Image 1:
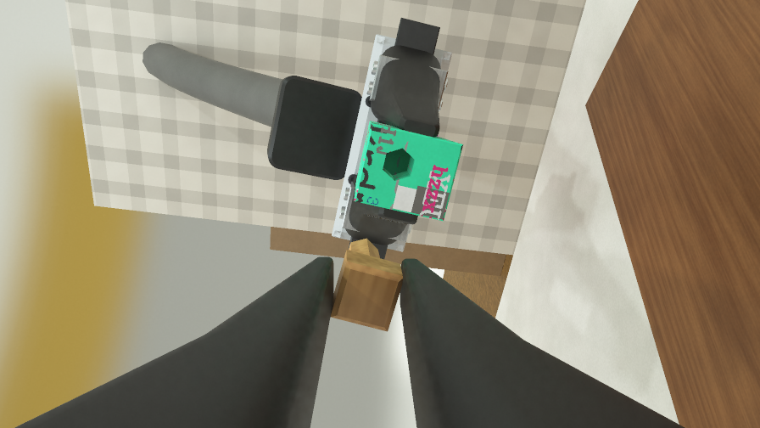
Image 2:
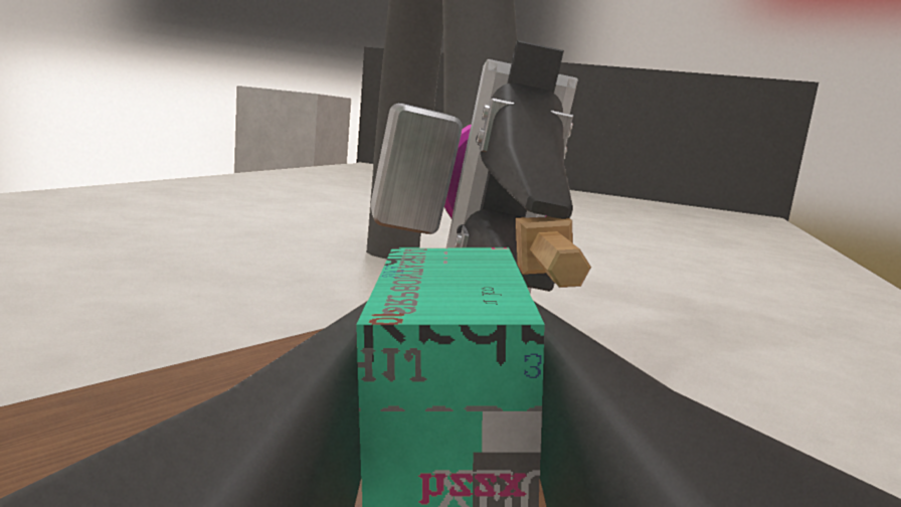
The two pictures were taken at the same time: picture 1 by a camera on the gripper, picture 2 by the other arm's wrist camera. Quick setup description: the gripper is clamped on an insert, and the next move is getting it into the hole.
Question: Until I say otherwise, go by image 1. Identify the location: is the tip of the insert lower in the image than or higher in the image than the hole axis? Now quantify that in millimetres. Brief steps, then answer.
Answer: Tip at [362, 253], hole at [398, 164]
Gap along the axis ≈ 3.9 mm
Pushed straight in, it lands at [362, 249]
Its miss has a component of 84.2 px down in the image
Scale that way ≈ 3.99 px/mm
Offset = 84.2 / 3.99 = 21.1 mm
Final answer: Lower, 21.1 mm
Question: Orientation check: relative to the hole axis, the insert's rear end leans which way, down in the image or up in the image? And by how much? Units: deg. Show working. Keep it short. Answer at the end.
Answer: Tip at [362, 253]
30 mm back along its center line: [366, 292]
If it were straight, that would be at [361, 294]
The difference has a component of 1.5 px up in the image
At about 5.08 px/mm, that's 1.5 / 5.08 = 0.3 mm
Its rear end leans asin(0.3 / 30) = 1° that way, so its tip points down in the image
Final answer: Up, 1°
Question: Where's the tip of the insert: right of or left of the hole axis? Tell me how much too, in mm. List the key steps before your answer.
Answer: Tip at [362, 253], hole at [398, 164]
Gap along the axis ≈ 3.9 mm
Pushed straight in, it lands at [362, 249]
Its miss has a component of 36.5 px left
Scale that way ≈ 4.04 px/mm
Offset = 36.5 / 4.04 = 9.0 mm
Final answer: Left, 9.0 mm
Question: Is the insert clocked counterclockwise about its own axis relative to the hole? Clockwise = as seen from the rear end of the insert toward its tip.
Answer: No
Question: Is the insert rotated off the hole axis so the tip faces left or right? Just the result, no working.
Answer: Left
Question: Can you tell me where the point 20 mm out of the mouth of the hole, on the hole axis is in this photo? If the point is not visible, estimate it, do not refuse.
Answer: [404, 173]
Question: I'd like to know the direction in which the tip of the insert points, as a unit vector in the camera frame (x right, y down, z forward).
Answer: [-0.06, -0.18, 0.98]
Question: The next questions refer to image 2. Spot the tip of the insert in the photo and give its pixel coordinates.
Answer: [570, 269]
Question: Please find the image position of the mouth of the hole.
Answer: [441, 297]
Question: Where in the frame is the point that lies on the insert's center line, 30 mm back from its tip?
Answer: [542, 242]
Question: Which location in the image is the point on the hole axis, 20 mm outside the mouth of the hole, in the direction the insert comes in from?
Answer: [443, 270]
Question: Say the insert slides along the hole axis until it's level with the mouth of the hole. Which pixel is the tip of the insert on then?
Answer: [574, 274]
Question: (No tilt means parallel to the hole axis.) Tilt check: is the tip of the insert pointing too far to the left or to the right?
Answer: right
